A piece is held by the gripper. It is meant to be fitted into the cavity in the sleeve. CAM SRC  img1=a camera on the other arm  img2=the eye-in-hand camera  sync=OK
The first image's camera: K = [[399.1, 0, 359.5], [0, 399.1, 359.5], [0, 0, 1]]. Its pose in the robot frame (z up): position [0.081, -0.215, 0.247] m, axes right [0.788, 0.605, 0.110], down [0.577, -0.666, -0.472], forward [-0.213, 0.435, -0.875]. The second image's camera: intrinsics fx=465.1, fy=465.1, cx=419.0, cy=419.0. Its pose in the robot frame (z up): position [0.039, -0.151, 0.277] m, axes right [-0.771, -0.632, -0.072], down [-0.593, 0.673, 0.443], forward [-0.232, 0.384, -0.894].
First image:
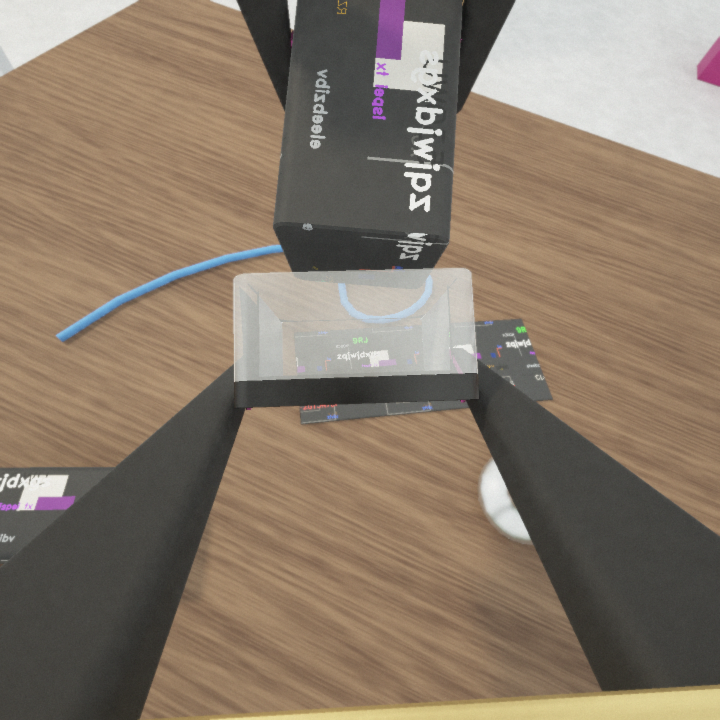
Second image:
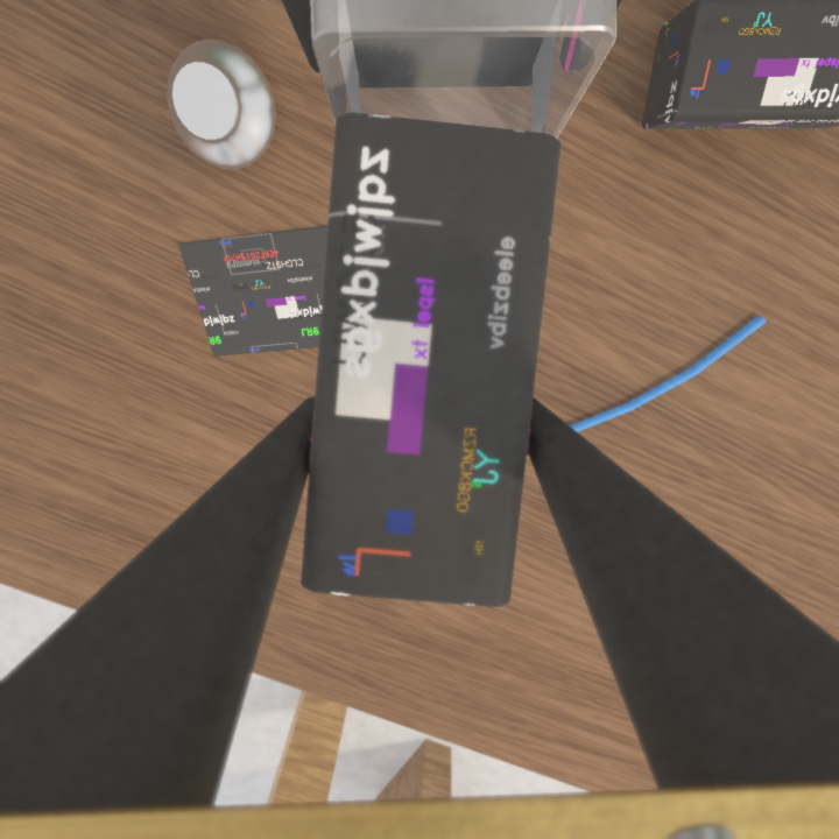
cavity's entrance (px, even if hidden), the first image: [352, 301]
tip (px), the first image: [359, 263]
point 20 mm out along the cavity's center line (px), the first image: [349, 227]
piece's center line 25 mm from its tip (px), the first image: [366, 175]
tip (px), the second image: [442, 174]
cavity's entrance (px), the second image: [452, 119]
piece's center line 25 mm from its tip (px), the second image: [431, 293]
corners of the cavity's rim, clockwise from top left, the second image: [335, 47], [591, 45], [527, 165], [362, 167]
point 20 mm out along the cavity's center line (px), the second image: [454, 218]
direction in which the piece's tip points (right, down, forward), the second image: [0.09, -0.99, -0.08]
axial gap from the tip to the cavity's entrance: 10.5 mm
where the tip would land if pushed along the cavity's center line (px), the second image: [441, 122]
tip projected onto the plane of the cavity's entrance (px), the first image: [360, 301]
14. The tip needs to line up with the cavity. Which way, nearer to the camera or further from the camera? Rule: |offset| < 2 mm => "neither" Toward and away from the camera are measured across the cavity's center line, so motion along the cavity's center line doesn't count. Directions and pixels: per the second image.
neither
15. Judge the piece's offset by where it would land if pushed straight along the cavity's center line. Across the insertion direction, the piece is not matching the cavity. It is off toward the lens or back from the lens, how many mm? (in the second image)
Back from the lens, 0.7 mm.
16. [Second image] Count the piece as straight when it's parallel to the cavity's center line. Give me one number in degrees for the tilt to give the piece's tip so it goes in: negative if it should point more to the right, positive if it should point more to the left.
+7°
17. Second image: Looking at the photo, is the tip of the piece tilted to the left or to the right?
To the right.
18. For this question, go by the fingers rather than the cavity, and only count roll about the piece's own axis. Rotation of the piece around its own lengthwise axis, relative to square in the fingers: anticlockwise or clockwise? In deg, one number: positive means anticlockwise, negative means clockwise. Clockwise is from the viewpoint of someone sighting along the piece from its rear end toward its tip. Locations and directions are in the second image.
0
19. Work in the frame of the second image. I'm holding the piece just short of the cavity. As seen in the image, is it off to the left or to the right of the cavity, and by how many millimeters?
To the left, 2.3 mm
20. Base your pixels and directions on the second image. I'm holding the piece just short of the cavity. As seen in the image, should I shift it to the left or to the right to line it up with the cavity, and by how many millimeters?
To the right, 2.3 mm
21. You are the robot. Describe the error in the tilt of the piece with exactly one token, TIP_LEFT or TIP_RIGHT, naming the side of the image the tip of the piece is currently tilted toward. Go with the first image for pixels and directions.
TIP_LEFT
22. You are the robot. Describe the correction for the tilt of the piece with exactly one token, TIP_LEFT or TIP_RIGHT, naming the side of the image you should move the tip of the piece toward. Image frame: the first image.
TIP_RIGHT
